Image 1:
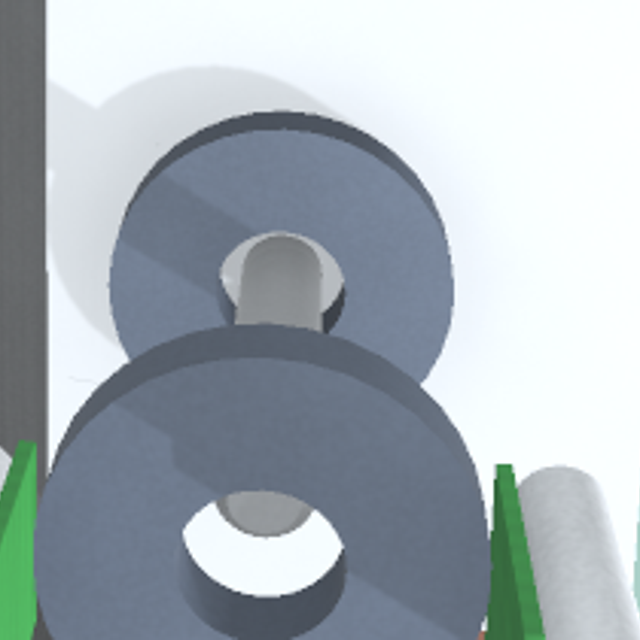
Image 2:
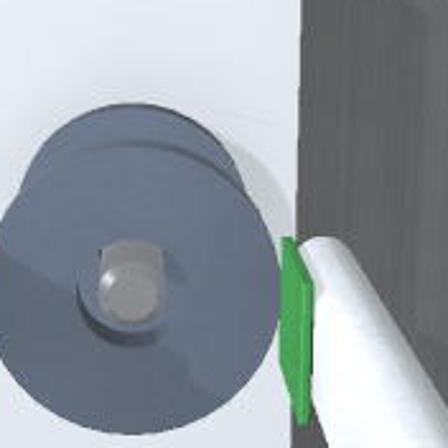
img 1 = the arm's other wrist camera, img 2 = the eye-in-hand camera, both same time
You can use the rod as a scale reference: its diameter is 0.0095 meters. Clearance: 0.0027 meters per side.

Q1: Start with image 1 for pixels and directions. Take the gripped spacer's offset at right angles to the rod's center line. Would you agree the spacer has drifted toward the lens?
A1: No
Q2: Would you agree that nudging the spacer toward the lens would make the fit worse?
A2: No
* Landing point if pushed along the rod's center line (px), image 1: (263, 522)
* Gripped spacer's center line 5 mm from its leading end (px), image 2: (132, 291)
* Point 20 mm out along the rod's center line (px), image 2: (132, 344)
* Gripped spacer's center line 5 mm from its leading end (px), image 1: (261, 558)
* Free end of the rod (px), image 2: (132, 296)
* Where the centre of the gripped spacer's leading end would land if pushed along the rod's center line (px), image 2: (132, 280)
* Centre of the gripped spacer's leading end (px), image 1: (263, 523)
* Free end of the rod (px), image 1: (264, 500)
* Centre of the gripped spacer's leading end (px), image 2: (132, 280)
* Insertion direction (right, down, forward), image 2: [0.00, -0.19, 0.98]
